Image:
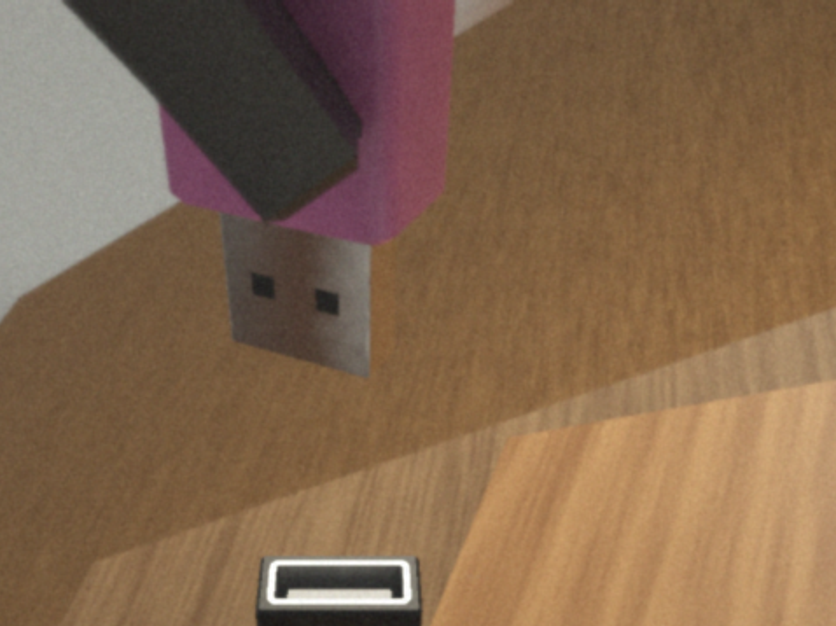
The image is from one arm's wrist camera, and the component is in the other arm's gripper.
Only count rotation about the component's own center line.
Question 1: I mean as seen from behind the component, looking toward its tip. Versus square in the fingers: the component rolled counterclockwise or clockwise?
Clockwise
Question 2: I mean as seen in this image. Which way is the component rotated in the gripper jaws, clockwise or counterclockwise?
Clockwise
